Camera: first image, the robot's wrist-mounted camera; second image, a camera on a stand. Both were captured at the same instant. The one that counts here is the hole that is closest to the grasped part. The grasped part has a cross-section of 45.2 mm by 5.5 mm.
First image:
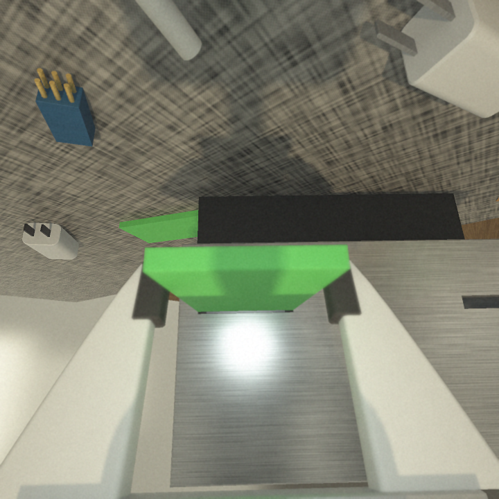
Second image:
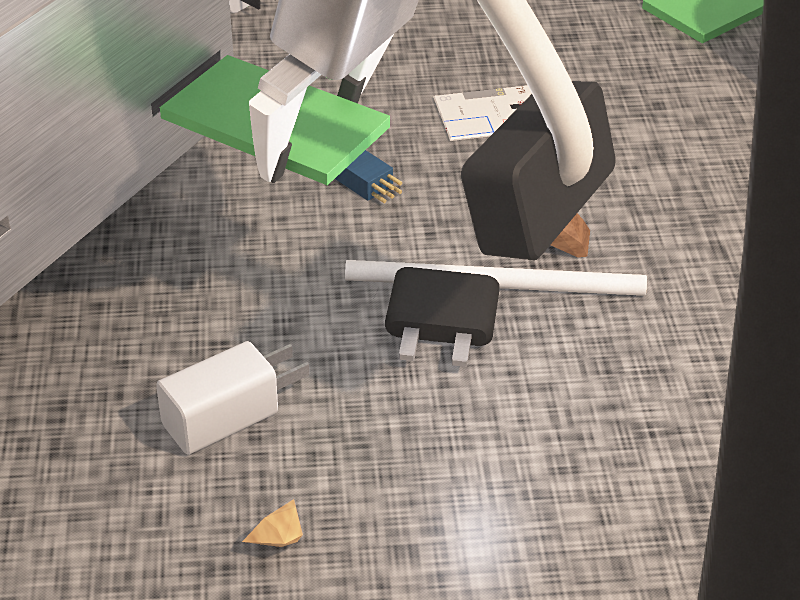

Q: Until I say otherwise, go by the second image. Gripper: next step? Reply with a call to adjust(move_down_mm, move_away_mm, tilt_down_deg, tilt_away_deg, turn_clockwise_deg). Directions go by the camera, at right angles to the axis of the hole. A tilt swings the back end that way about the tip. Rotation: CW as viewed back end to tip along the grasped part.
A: adjust(0.0, 0.0, 0, 0, 0)
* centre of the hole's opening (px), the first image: (245,306)
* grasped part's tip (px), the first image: (245,305)
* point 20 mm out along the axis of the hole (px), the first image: (245,300)
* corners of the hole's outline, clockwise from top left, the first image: (198,300), (292,298), (293,311), (198,313)
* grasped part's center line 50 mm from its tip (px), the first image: (246,284)
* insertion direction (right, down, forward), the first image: [-0.01, 0.30, 0.95]
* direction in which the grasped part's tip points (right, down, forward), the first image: [-0.02, 0.30, 0.95]
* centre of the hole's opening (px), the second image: (187,82)
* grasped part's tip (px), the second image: (194,85)
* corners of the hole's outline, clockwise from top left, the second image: (151,103), (220,50), (221,63), (152,116)
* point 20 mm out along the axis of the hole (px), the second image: (226,97)
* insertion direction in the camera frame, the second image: [-0.85, -0.36, 0.38]
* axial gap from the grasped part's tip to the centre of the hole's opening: 4 mm
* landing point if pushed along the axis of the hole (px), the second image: (187,83)
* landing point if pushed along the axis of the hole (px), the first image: (245,306)
